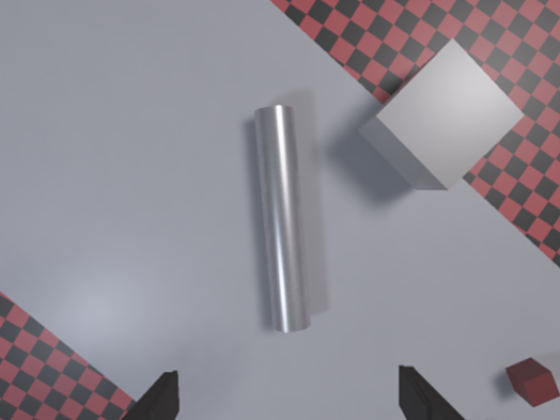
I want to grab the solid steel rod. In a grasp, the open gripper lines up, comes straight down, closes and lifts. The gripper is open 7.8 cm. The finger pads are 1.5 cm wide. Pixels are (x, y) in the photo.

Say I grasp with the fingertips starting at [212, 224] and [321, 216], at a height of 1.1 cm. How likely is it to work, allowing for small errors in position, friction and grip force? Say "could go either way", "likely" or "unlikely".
likely
